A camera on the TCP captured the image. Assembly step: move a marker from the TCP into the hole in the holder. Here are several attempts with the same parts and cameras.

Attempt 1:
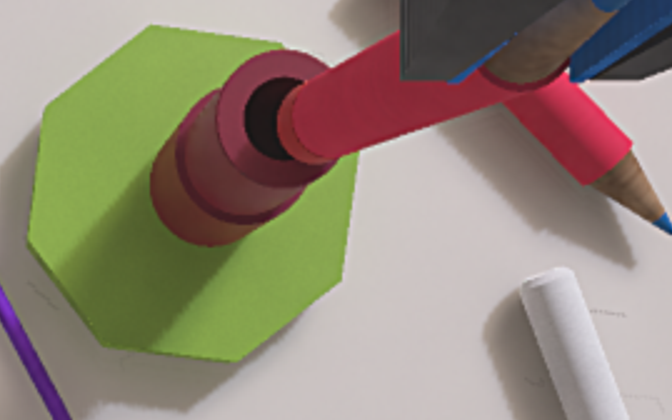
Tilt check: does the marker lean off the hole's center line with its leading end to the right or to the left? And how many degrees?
3° left
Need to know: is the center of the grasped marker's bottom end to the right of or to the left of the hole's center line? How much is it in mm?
4.5 mm right
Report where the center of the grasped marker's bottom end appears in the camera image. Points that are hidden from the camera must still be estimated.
[314, 123]
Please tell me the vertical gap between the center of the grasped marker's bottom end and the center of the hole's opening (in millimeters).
3.5

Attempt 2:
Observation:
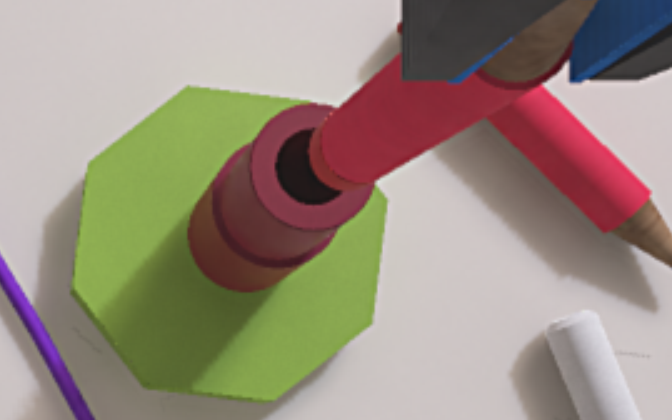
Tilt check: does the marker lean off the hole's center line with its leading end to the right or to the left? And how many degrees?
1° right
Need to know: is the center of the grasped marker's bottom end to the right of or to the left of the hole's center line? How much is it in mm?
1.4 mm right
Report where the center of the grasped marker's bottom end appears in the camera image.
[347, 151]
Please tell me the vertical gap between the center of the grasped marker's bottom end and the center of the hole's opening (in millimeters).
18.2

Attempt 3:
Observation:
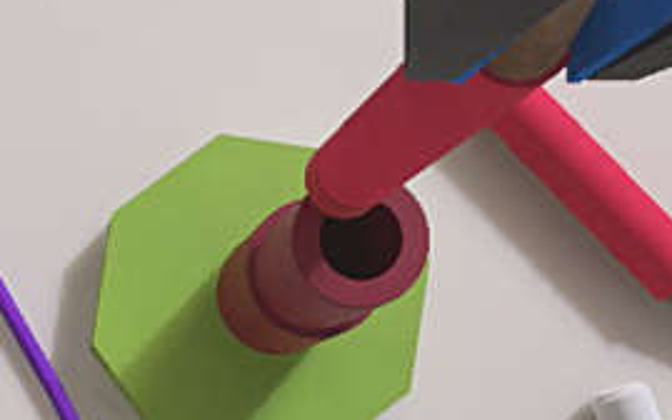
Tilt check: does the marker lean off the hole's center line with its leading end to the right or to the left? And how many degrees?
0°
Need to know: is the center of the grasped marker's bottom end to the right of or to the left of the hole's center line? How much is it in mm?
3.4 mm left
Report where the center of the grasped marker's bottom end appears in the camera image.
[342, 179]
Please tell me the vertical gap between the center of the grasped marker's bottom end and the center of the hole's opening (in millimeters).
0.2

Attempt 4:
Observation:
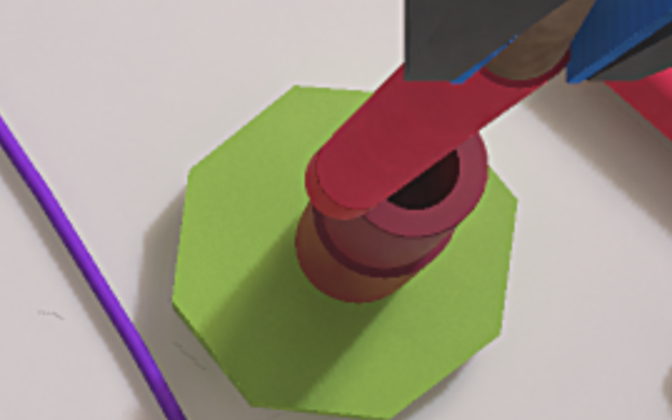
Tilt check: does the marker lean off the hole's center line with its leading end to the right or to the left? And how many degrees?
8° left
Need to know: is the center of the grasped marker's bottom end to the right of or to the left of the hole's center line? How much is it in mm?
13.1 mm left
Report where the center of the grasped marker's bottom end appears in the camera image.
[342, 181]
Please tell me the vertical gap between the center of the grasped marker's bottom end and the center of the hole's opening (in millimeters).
1.0

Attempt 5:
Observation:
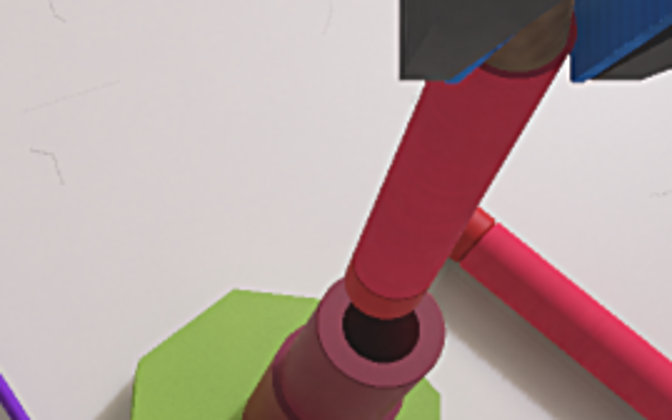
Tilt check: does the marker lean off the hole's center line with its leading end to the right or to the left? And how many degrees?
5° right
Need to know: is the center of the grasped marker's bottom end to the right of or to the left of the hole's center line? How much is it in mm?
5.4 mm left
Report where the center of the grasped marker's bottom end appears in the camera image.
[384, 283]
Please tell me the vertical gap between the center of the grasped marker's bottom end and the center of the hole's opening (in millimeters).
19.9

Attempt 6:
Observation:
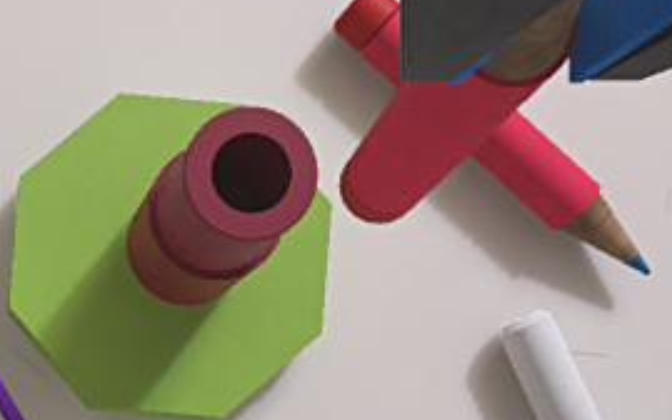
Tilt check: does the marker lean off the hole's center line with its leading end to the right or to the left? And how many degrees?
7° right
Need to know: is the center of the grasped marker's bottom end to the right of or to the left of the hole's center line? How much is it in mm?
21.5 mm right
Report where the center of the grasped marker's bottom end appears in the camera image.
[378, 186]
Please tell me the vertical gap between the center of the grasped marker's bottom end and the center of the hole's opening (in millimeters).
6.7

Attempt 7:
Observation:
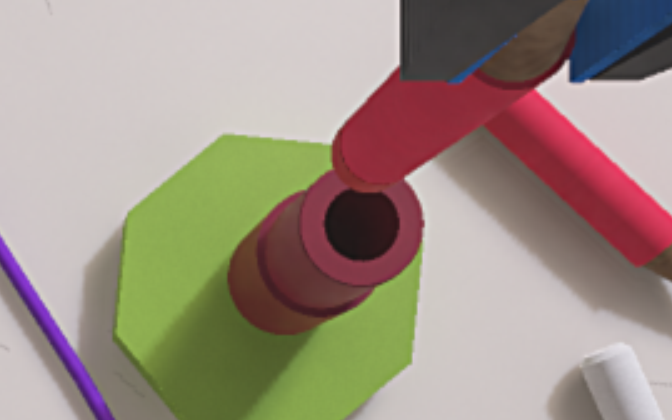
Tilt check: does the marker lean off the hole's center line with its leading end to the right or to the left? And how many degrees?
4° right
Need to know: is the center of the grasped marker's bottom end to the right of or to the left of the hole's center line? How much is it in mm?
5.6 mm left
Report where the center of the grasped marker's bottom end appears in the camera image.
[369, 153]
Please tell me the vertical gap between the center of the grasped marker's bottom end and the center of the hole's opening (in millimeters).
23.7

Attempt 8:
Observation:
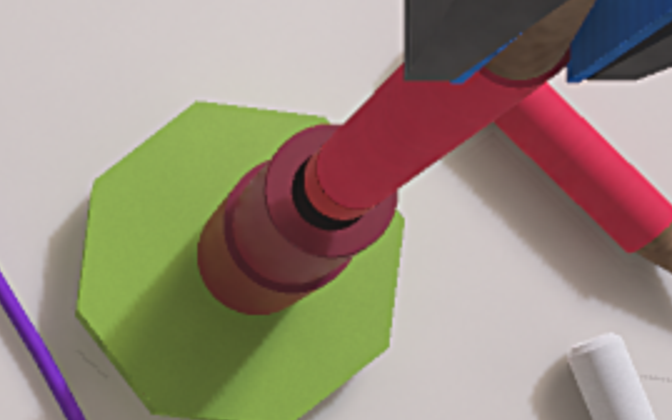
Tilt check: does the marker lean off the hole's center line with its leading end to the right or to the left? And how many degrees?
0°
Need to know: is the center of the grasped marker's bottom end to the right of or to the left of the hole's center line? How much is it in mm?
0.0 mm
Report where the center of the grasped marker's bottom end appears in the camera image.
[342, 181]
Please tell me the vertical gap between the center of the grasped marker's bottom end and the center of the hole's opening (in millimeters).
7.0
